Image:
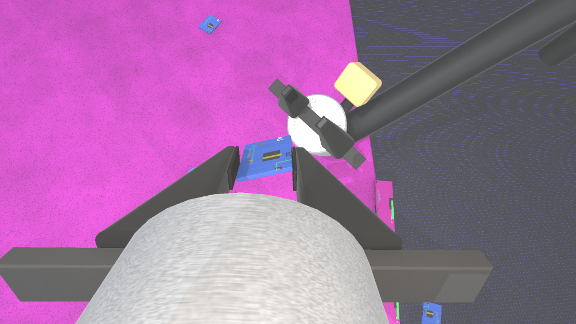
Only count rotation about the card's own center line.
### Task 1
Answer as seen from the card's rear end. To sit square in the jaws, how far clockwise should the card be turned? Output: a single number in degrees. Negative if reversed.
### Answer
15
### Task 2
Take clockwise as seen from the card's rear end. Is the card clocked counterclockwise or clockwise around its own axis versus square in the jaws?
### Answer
counterclockwise
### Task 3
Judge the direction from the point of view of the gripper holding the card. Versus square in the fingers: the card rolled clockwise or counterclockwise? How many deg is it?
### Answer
counterclockwise, 15°
